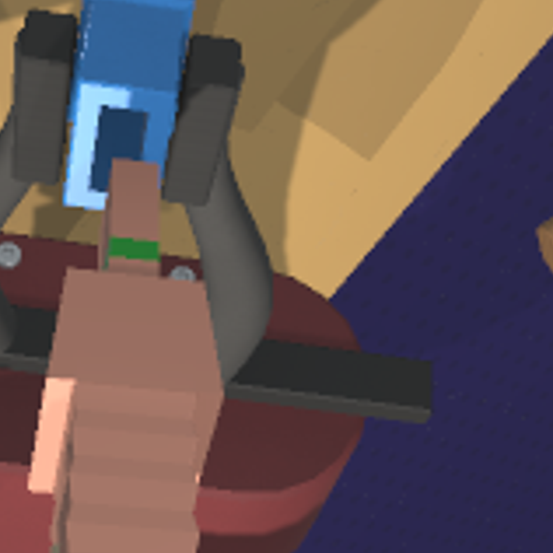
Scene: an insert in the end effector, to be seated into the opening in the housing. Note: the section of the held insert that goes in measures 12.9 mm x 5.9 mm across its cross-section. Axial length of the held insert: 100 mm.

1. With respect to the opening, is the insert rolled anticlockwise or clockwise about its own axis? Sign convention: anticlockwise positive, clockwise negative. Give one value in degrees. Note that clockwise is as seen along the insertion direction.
-1
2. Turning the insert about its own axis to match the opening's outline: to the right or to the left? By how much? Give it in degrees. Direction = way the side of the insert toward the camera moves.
1° left
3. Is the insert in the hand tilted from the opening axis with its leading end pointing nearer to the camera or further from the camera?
nearer
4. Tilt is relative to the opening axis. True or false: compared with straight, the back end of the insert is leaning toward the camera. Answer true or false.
false
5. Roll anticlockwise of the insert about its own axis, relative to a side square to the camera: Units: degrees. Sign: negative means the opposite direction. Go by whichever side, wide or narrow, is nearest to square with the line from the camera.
-7
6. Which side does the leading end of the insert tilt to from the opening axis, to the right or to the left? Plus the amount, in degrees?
4° left
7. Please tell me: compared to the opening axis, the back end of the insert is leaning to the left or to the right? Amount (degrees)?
4° right
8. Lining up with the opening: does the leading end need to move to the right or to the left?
left
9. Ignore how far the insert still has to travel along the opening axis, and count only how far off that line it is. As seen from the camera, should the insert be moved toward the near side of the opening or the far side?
near
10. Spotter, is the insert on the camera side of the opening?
No
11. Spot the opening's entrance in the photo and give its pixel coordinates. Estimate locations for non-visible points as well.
(118, 151)
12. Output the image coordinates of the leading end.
(128, 195)
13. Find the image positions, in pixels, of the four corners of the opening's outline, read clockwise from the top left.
(100, 104), (149, 111), (135, 197), (87, 190)
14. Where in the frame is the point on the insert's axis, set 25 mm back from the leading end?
(125, 342)
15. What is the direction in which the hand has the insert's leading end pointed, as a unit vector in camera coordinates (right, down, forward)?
[-0.04, -0.67, 0.74]
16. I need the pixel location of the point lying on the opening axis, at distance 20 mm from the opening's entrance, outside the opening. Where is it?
(106, 241)
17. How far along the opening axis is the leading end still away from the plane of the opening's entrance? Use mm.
4 mm
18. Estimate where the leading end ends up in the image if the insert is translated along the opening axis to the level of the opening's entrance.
(130, 180)
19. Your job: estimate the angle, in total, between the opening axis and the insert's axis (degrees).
10
